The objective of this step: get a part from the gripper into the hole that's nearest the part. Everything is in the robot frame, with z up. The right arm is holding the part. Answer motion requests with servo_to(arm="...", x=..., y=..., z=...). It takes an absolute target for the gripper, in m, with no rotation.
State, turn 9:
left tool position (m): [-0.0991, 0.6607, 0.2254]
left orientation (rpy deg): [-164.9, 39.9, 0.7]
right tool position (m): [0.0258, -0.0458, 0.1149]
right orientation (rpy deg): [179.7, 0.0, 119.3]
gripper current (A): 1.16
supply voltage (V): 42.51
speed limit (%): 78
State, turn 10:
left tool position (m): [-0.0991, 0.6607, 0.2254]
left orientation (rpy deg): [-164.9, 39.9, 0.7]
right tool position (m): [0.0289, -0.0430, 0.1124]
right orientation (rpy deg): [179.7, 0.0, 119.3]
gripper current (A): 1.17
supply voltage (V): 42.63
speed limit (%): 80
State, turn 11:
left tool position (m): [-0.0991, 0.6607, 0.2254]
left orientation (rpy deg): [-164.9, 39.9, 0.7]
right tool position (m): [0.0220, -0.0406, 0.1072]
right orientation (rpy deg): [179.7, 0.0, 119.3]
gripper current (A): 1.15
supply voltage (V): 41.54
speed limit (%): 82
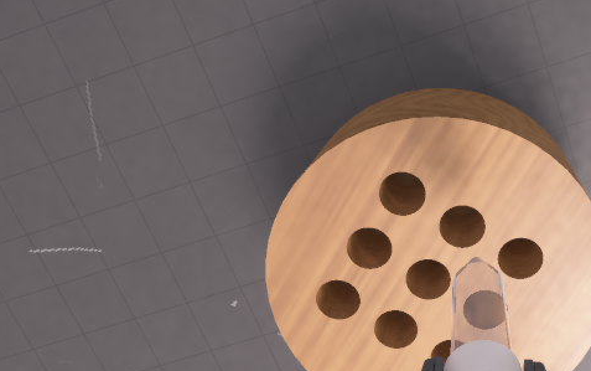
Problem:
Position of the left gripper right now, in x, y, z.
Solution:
[-0.0991, 0.6607, 0.2254]
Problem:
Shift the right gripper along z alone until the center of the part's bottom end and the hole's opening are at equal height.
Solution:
servo_to(arm="right", x=0.0220, y=-0.0406, z=0.0900)
